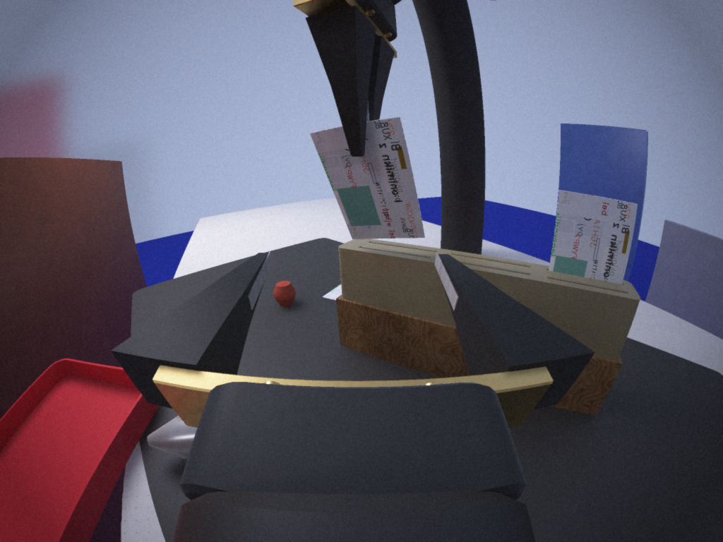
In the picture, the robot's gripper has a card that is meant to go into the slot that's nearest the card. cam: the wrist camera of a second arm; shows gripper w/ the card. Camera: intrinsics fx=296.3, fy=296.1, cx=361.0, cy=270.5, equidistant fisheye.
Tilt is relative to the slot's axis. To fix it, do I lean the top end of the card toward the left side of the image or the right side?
Right side
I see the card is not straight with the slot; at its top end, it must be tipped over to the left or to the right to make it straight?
It must be tipped to the right.
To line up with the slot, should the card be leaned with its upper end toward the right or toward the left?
Its upper end should be leaned toward the right.
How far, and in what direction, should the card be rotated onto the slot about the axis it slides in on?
12 degrees clockwise
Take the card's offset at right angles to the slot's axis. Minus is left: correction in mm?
4 mm
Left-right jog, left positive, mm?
-4 mm
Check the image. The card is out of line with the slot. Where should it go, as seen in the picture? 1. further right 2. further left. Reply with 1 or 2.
1
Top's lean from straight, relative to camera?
25° toward the camera.
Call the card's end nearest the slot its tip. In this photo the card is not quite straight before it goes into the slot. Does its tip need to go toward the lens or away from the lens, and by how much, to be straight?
Toward the lens, 25°
